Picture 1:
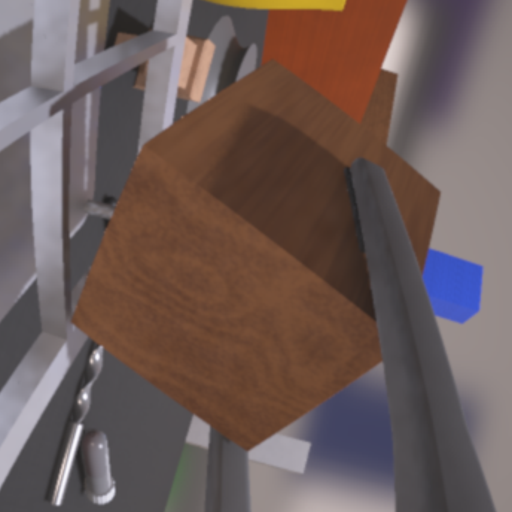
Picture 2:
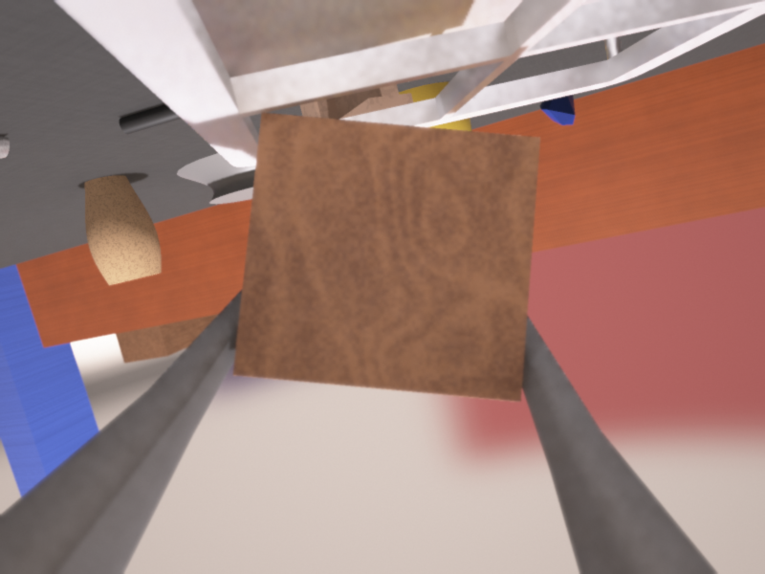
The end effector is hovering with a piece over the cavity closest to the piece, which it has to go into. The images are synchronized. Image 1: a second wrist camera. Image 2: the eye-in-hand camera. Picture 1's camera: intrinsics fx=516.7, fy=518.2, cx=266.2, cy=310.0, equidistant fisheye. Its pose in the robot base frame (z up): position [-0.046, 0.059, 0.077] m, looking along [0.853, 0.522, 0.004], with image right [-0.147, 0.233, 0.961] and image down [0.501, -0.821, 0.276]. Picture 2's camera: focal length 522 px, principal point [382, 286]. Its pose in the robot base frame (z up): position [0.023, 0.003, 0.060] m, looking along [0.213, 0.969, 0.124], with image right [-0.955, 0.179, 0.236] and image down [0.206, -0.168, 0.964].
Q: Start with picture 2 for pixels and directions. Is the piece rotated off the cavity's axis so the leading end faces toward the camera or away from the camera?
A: away

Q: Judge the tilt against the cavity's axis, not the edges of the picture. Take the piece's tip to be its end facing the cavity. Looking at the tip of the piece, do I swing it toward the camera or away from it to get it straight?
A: Toward

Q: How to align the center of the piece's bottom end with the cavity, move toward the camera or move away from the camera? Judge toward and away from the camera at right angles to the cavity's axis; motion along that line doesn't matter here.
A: away

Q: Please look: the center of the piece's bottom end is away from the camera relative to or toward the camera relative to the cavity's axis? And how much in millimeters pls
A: 5.7 mm toward

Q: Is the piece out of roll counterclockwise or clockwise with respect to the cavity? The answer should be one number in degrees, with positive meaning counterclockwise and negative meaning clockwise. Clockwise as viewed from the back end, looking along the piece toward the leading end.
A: 7

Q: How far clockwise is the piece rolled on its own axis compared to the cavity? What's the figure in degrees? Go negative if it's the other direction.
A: -7

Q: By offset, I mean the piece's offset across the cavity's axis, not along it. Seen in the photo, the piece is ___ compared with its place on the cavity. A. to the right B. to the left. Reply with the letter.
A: A

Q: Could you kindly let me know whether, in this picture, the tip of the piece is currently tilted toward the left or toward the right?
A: The tip is tilted toward the right.
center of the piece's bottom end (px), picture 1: [169, 184]
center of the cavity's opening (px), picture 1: [122, 176]
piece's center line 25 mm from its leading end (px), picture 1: [254, 248]
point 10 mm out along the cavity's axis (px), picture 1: [159, 185]
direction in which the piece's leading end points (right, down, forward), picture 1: [-0.79, -0.60, -0.11]
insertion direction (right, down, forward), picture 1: [-0.96, -0.28, 0.00]
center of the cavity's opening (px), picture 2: [363, 118]
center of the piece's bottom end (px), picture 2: [397, 165]
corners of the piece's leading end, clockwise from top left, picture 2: [261, 112], [540, 137], [485, 201], [303, 184]
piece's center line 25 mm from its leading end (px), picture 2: [388, 262]
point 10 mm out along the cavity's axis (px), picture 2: [372, 156]
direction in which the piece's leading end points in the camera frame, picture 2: [0.09, -0.99, 0.06]
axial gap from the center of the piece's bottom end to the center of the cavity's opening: 14.4 mm
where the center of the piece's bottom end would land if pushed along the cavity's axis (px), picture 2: [383, 109]
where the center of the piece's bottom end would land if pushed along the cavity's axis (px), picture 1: [113, 170]

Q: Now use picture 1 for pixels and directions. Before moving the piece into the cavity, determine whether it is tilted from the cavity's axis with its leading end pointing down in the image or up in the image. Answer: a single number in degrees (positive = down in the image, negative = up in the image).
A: -22

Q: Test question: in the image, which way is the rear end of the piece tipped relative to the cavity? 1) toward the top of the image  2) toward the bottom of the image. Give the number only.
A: 2
